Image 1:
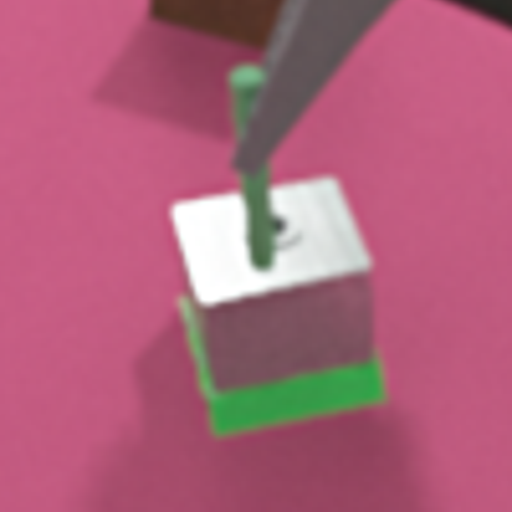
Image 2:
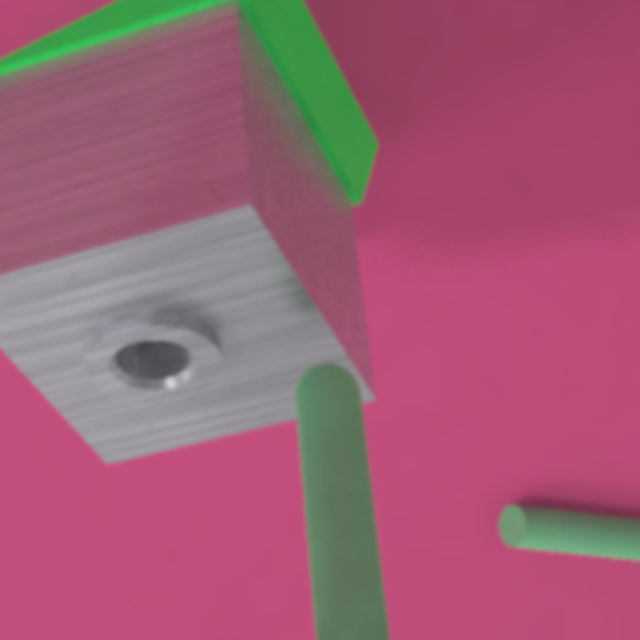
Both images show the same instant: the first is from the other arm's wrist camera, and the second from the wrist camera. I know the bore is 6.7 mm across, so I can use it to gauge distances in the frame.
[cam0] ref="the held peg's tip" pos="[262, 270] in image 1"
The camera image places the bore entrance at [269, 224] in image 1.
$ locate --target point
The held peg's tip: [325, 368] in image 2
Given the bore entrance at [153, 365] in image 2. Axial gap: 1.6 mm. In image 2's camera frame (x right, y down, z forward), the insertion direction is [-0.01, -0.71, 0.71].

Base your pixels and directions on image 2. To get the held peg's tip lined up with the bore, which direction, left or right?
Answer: left
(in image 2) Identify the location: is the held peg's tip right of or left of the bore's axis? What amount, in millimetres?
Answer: 15 mm right
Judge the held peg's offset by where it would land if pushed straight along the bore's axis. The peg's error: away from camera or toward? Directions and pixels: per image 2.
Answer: Toward the camera.
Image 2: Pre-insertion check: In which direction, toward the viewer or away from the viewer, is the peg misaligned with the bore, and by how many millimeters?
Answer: Toward the viewer, 1 mm
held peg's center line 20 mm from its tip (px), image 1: [255, 184]
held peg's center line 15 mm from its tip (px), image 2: [341, 529]
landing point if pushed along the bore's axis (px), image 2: [323, 352]
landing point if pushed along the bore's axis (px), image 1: [263, 277]
